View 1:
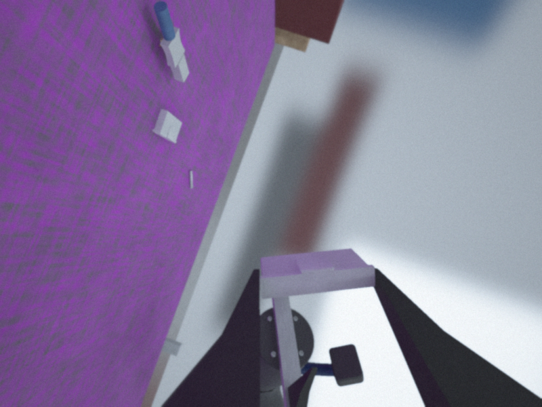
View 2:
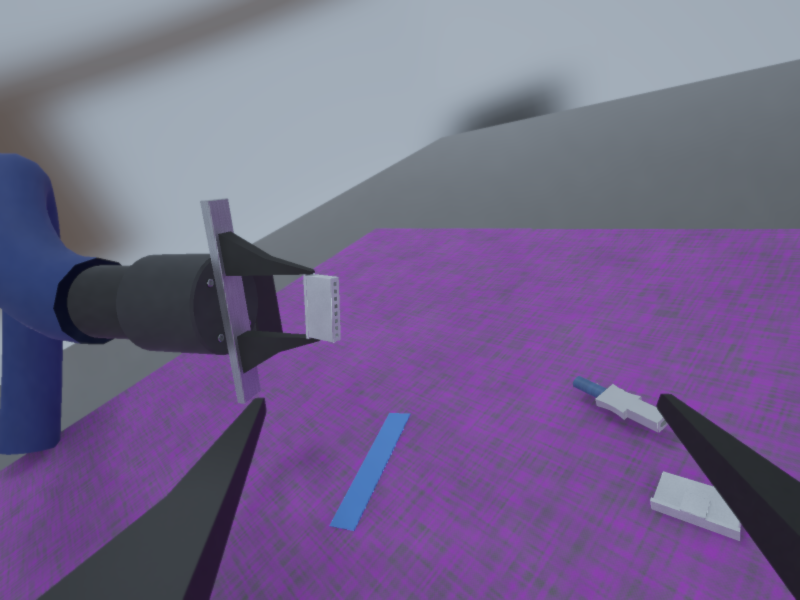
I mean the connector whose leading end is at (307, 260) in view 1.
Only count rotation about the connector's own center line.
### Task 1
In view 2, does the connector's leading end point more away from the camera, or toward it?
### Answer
toward
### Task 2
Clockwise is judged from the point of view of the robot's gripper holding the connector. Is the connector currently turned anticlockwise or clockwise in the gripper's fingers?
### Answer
anticlockwise
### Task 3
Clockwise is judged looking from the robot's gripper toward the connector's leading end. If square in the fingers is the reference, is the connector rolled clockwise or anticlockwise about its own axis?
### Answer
anticlockwise
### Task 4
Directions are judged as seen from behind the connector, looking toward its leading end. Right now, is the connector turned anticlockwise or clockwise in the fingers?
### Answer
anticlockwise
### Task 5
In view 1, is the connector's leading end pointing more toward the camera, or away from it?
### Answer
away
